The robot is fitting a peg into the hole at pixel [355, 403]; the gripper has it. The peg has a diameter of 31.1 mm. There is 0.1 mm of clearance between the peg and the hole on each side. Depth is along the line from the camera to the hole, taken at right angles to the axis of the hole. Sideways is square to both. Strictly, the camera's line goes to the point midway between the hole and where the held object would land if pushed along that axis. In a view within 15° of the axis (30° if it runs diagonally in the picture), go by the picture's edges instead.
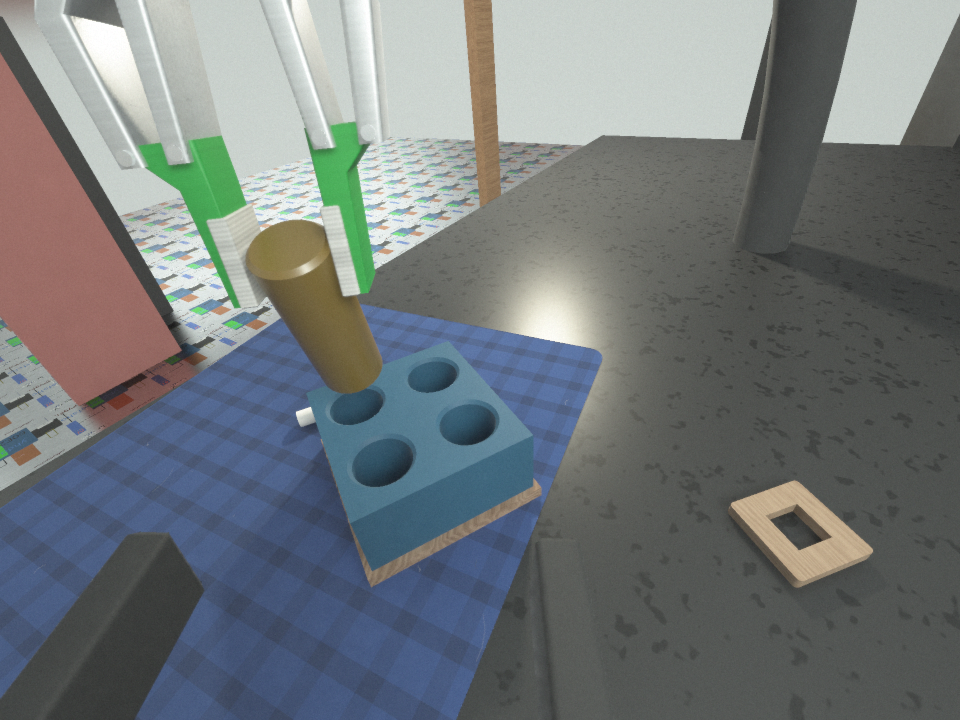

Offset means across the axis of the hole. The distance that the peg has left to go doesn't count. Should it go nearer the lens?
No
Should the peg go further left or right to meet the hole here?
left
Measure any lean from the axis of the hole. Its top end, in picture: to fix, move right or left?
right
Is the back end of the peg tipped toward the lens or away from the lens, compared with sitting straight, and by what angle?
Toward the lens, 18°
